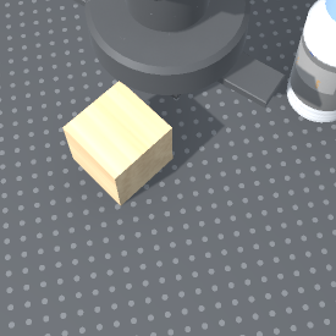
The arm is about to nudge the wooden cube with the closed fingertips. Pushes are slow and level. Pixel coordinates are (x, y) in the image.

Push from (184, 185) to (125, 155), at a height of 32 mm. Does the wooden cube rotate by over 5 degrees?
Yes
